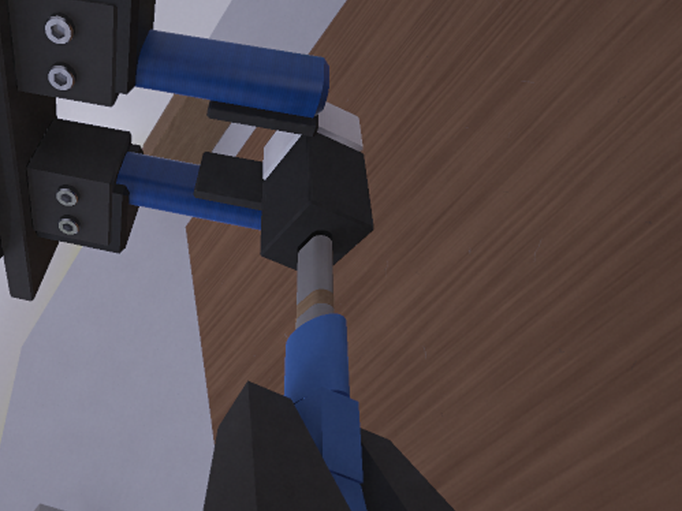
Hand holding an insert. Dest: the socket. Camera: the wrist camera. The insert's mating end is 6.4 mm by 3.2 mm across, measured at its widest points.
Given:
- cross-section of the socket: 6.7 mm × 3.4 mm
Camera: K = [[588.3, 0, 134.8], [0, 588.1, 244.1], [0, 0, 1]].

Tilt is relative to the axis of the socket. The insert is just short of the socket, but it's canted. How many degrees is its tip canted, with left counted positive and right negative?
-2°
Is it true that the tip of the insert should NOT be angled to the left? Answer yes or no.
no
